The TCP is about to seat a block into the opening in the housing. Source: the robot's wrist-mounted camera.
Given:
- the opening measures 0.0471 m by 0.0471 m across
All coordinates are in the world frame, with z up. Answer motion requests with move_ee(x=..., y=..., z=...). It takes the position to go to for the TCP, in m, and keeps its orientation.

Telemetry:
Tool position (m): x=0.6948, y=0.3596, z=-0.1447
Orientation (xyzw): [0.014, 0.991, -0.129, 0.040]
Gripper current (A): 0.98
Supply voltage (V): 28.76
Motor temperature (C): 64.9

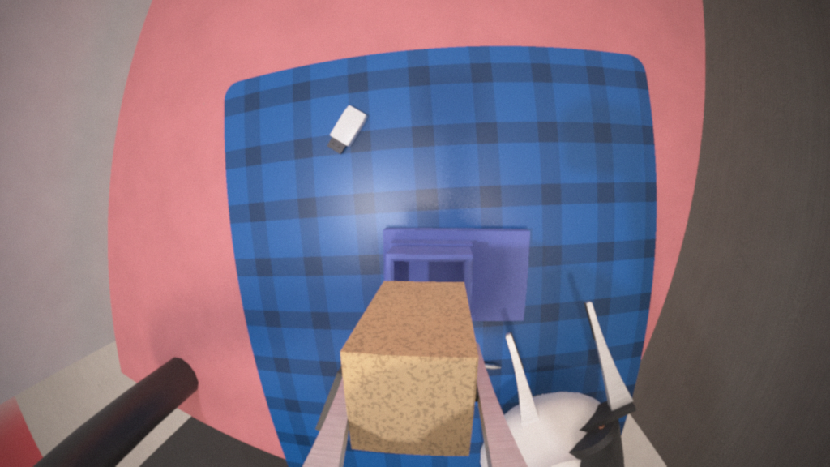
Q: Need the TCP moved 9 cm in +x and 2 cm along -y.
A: move_ee(x=0.7848, y=0.3396, z=-0.1447)
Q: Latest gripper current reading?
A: 0.98 A
